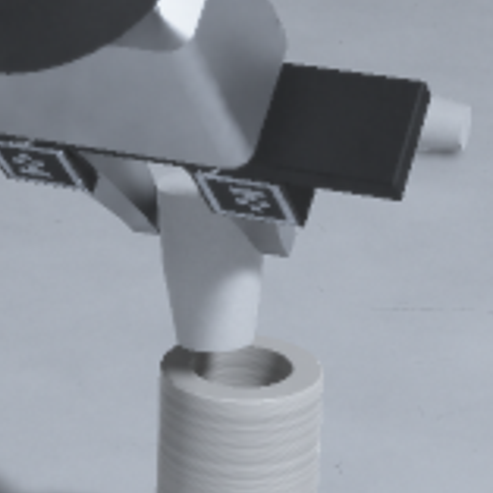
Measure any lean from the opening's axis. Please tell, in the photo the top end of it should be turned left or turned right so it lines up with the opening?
right
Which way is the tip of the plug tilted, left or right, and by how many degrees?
Right, 4 degrees
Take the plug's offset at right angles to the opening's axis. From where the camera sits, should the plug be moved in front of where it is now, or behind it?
behind
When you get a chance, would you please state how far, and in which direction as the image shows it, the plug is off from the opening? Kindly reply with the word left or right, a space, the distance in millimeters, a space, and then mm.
left 5 mm
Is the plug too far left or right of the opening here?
left
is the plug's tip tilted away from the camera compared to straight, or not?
no
